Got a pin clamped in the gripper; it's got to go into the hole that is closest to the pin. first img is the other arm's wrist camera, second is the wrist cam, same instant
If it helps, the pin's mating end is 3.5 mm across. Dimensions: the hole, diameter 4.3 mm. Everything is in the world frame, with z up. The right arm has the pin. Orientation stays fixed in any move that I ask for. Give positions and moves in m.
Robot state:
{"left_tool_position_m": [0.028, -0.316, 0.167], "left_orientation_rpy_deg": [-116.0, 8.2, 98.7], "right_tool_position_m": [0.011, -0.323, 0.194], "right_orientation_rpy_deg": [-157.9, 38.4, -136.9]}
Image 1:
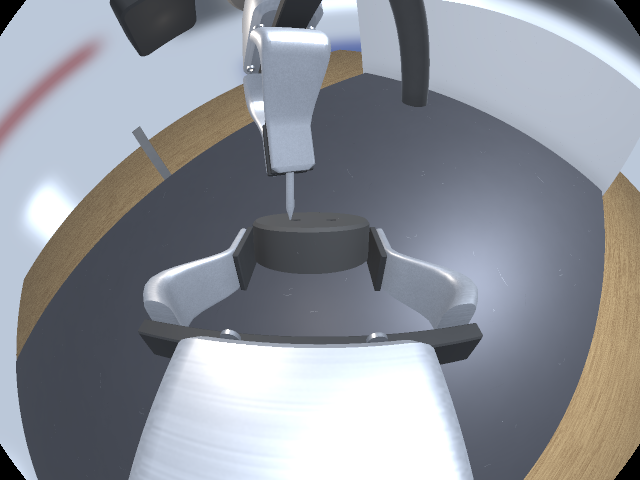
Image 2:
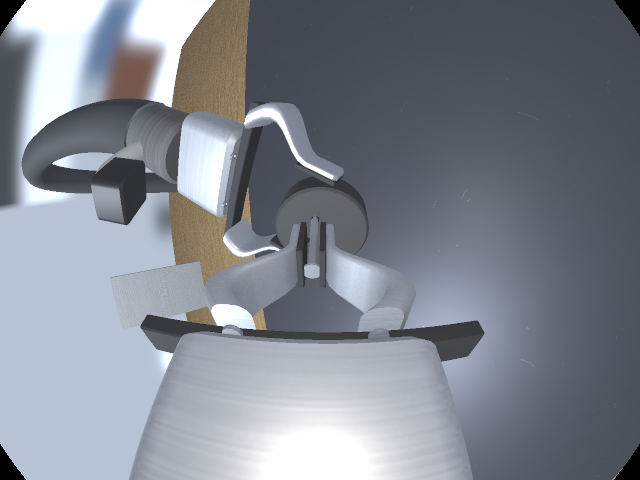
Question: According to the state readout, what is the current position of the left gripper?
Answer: [0.028, -0.316, 0.167]
